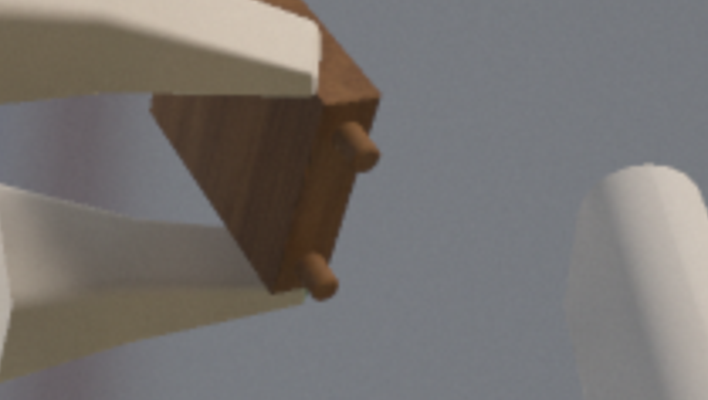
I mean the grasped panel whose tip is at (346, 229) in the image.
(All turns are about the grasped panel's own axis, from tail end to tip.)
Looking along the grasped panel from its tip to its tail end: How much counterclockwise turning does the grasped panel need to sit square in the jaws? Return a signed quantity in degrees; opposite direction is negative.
+11

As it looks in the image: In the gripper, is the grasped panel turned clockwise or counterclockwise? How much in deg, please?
clockwise, 11 degrees

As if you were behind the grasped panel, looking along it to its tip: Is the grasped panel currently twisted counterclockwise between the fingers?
yes

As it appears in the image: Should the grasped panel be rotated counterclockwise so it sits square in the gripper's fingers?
yes
